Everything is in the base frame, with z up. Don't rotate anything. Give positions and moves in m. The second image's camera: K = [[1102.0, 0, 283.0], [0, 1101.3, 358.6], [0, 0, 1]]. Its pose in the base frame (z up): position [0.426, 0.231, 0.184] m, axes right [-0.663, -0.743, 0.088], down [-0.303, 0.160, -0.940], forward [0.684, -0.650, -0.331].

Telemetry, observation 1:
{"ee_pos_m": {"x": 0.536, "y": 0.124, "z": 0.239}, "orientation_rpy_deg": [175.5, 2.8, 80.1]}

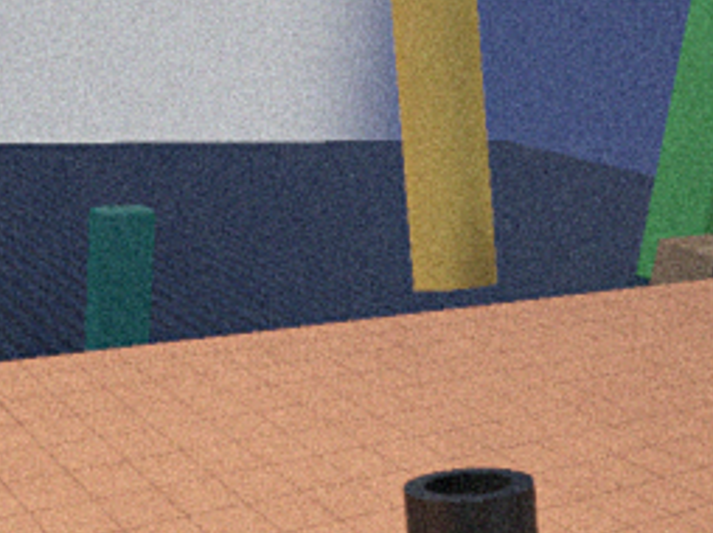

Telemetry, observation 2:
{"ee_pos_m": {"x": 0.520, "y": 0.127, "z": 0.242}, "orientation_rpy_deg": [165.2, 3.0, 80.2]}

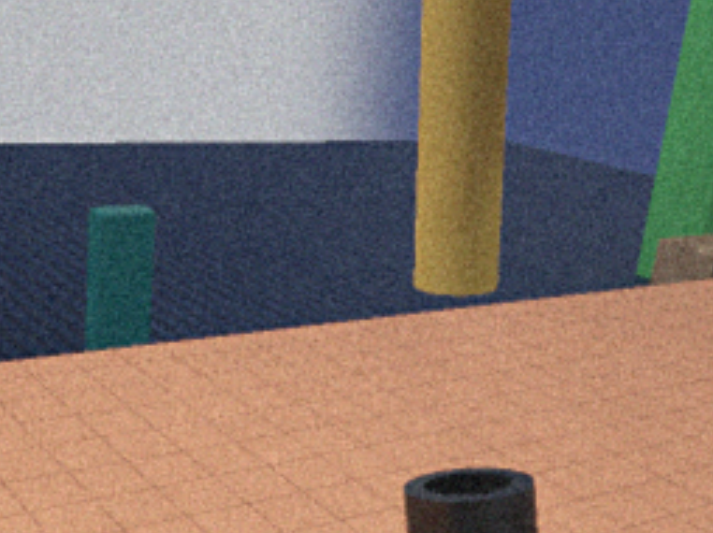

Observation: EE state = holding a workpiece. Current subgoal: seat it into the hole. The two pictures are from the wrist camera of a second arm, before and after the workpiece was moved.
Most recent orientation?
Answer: [165.2, 3.0, 80.2]

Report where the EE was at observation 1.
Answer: {"x": 0.536, "y": 0.124, "z": 0.239}
